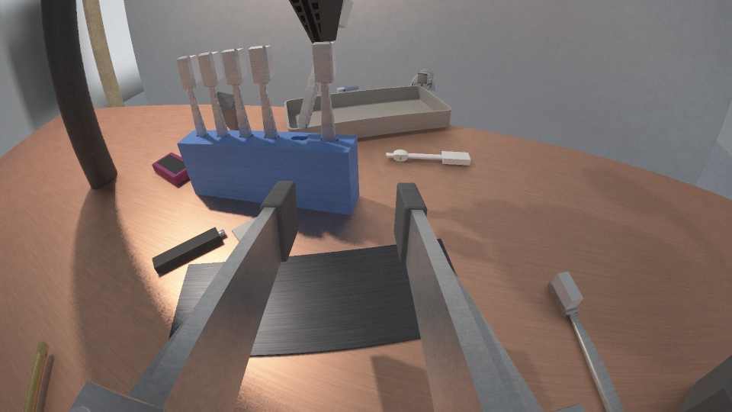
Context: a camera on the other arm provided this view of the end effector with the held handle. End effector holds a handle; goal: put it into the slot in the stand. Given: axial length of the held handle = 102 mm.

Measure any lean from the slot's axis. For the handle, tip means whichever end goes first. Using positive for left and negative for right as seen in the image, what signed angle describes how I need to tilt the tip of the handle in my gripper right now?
-21°

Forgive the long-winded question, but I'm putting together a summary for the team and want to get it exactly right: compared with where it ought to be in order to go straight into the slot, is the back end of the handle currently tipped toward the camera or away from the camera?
Away

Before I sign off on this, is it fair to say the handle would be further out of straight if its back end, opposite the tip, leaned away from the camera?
Yes

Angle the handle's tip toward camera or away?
away

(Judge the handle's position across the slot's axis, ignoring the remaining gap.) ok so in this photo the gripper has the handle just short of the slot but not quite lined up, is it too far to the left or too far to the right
too far to the right

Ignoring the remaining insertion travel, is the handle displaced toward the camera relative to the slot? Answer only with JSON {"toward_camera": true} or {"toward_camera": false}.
{"toward_camera": false}

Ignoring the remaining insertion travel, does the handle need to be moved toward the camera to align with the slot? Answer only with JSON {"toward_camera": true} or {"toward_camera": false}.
{"toward_camera": true}
